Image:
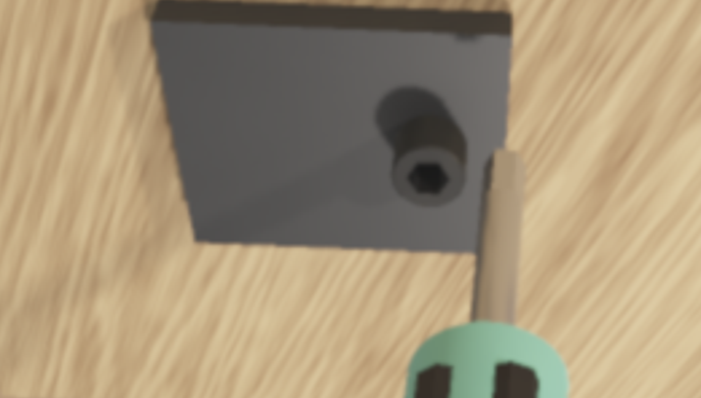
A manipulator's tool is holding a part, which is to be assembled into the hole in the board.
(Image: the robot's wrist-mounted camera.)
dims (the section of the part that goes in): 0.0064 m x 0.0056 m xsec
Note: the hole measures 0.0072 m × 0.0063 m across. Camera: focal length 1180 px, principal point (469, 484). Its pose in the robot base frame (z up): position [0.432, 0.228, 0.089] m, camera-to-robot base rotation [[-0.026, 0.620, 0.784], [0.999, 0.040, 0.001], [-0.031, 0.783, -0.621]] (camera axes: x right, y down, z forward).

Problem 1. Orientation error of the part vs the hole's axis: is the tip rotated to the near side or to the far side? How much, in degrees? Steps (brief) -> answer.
If it were straight, the part would be seen about 36° from end-on
It's seen about 36° from end-on
Its tail end leans 36 - 36 = 0°
Answer: 0 degrees

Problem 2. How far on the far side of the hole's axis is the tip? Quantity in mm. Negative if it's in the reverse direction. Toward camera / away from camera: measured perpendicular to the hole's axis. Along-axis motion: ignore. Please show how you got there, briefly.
Tip at (505, 163), hole at (428, 178)
Gap along the axis ≈ 9.7 mm
Pushed straight in, it lands at (506, 125)
Its miss has a component of 57.3 px to the near side
Scale that way ≈ 5.24 px/mm
Offset = 57.3 / 5.24 = 10.9 mm
Answer: -10.9

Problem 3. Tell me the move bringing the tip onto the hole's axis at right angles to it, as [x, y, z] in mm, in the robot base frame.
[10.7, -12.3, 0.0]

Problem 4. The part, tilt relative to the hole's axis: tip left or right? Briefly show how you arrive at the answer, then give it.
Tip at (505, 163)
30 mm back along its center line: (494, 299)
If it were straight, that would be at (502, 299)
The difference has a component of 8.5 px left
At about 7.33 px/mm, that's 8.5 / 7.33 = 1.2 mm
Its tail end leans asin(1.2 / 30) = 2° that way, so its tip points right
Answer: right

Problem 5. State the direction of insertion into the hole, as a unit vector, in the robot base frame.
[0.00, 0.00, -1.00]

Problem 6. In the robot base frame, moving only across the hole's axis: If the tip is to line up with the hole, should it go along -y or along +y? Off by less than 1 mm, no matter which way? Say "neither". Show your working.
Move right ≈ -12.1 mm, along [0.02, 1.00, 0.00]
Move to the far side ≈ 10.9 mm, along [1.00, -0.02, 0.00]
y: -12.1 × 1.0 + 10.9 × -0.02 = -12.3 mm
Answer: -y

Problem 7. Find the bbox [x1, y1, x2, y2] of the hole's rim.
[407, 162, 449, 194]

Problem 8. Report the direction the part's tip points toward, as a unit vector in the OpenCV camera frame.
[0.07, -0.78, 0.62]
